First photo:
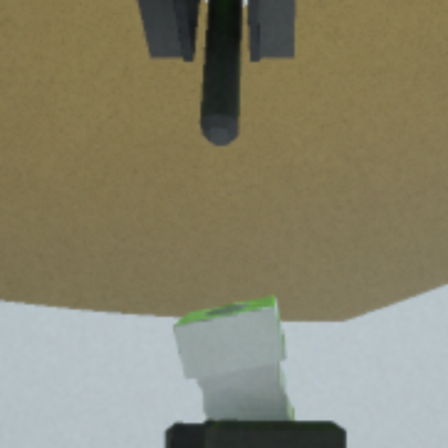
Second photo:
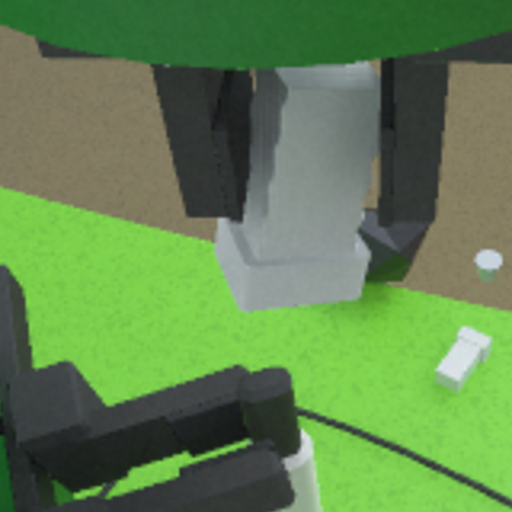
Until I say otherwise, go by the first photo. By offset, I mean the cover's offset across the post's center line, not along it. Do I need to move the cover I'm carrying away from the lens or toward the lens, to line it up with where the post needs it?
I need to move it toward the lens.
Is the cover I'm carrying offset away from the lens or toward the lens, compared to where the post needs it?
It's offset away from the lens.
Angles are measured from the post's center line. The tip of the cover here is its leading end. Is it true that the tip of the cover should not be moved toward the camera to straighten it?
Yes
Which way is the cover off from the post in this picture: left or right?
right
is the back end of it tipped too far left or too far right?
right
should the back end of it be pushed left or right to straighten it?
left
